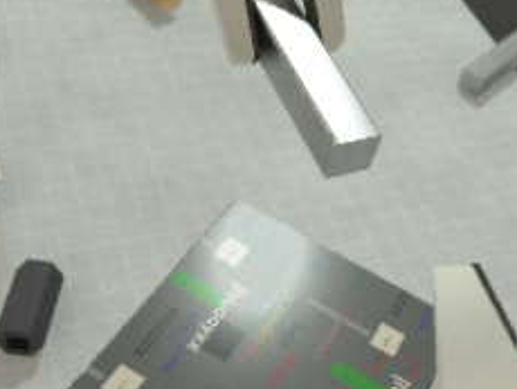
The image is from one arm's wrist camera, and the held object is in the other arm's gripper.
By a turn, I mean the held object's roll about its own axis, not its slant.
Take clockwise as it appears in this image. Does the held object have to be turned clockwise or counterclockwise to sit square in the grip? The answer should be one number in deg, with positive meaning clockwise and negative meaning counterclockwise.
-9.9
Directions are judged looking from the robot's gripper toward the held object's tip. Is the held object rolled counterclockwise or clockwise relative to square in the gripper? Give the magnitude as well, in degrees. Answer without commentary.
counterclockwise, 9.9°
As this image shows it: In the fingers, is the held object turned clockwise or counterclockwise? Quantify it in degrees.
clockwise, 9.9°
